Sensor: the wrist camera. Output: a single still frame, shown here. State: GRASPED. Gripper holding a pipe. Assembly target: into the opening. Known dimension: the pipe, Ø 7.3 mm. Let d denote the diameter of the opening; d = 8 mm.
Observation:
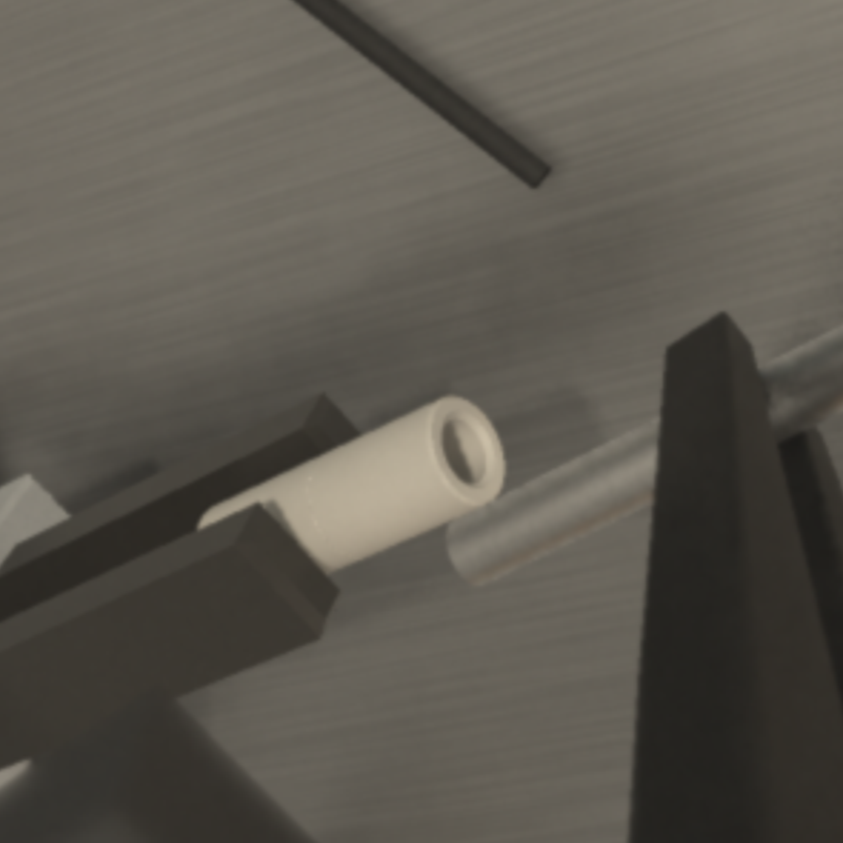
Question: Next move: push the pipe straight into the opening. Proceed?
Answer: Not yet. Swing the pipe's rear end 3° down in the image and 6° closer to the camera, pivoting on its tip. Move the pipe 10 mm up in the image and 20 mm farther from the camera. Then push it straight in.
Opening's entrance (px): (468, 449)
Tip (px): (468, 552)
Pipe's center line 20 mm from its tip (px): (624, 475)
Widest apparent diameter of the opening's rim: 68 px
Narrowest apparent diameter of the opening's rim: 40 px
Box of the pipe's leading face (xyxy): [446, 519, 490, 585]
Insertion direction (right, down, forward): [-0.79, 0.43, 0.44]
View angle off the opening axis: 54°
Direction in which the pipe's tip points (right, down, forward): [-0.81, 0.47, 0.34]
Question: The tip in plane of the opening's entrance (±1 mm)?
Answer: No
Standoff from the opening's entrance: 10 mm
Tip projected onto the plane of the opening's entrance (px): (401, 580)
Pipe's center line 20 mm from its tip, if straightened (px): (619, 489)
